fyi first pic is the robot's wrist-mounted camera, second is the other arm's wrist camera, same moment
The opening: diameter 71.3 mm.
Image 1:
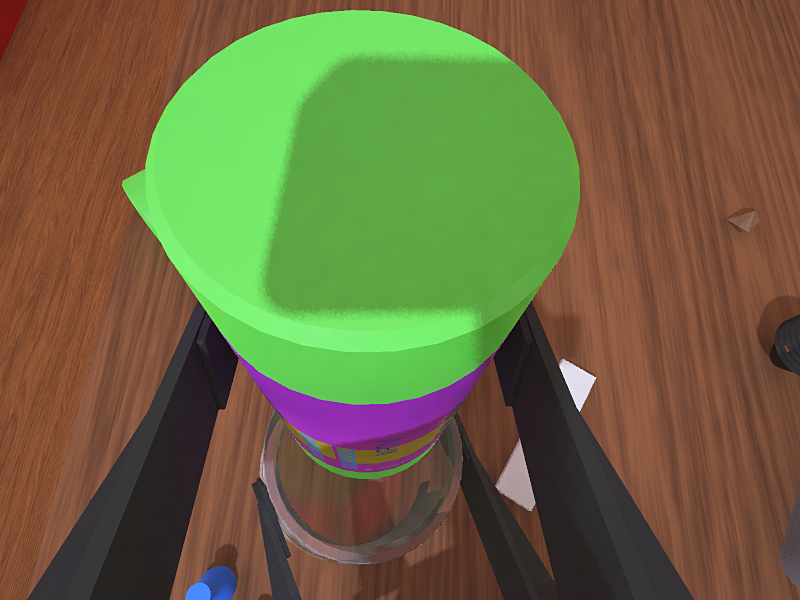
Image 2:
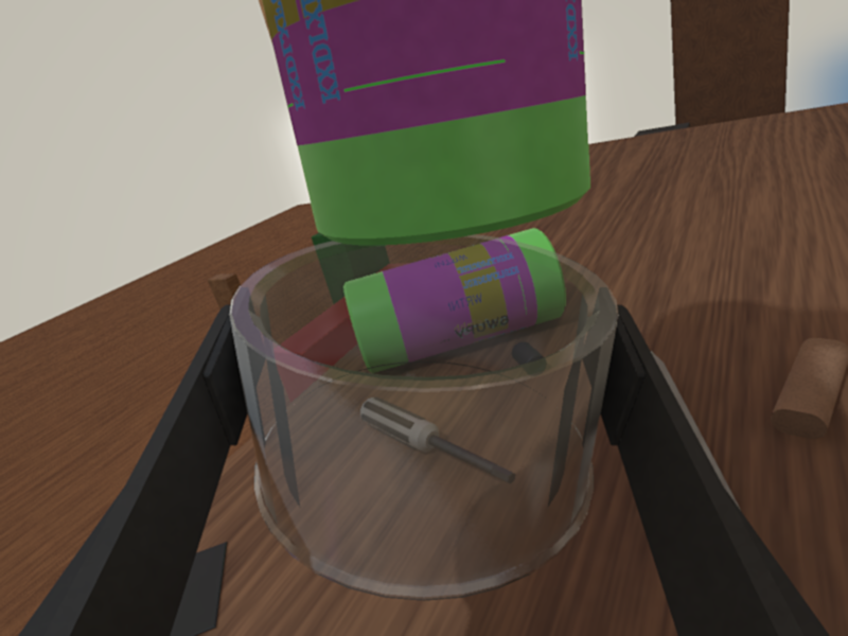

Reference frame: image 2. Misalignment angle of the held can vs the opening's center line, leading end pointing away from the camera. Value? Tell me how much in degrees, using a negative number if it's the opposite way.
-5

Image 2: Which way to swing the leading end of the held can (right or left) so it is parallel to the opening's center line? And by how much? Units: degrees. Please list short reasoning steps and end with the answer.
Leading end at (451, 210)
30 mm back along its center line: (432, 78)
If it were straight, that would be at (454, 76)
The difference has a component of 22.1 px left
At about 4.48 px/mm, that's 22.1 / 4.48 = 4.9 mm
Its tail end leans asin(4.9 / 30) = 9° that way, so its leading end points right
Answer: 9 deg left

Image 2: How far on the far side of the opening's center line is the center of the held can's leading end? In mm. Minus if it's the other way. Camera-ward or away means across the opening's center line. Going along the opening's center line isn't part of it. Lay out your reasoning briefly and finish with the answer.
Image 2: leading end at (451, 210), opening at (423, 285)
Image 1: leading end at (368, 393), opening at (367, 449)
Let g be the gap along the axis, d the offset away from image 2's camera, and s the offset to the right in image 2
s ≈ 6.2 mm
In image 2 it looks 18.4 mm out along the axis: 0.92 g + 0.39 d - 0.01 s = 18.4
In image 1 it looks -16.8 mm across the axis (down is positive): -0.96 d + 0.27 s = -16.8
Solving: g = 11.9 mm, d = 19.2 mm
Answer: 19.2
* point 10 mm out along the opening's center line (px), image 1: (372, 445)
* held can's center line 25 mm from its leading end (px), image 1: (368, 374)
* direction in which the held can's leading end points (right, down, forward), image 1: [-0.06, 0.44, 0.90]
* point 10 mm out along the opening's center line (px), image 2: (423, 242)
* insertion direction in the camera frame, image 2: [0.00, 0.90, 0.44]
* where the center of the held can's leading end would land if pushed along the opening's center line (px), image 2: (450, 256)
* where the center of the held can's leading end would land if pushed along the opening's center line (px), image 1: (362, 400)
